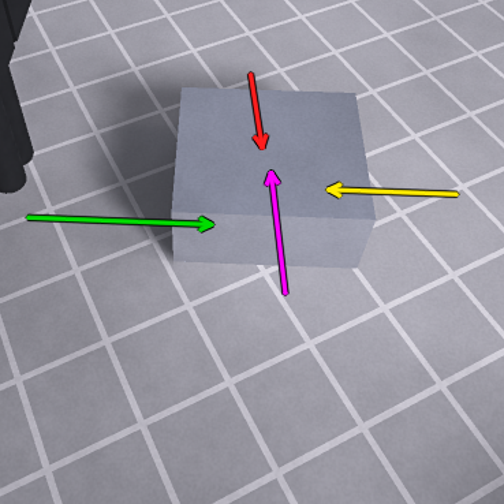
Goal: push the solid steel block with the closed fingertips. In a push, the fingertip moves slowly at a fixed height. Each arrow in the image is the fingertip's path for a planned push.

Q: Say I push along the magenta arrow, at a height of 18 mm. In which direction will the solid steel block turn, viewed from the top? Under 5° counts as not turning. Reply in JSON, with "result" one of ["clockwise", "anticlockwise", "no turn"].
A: {"result": "no turn"}
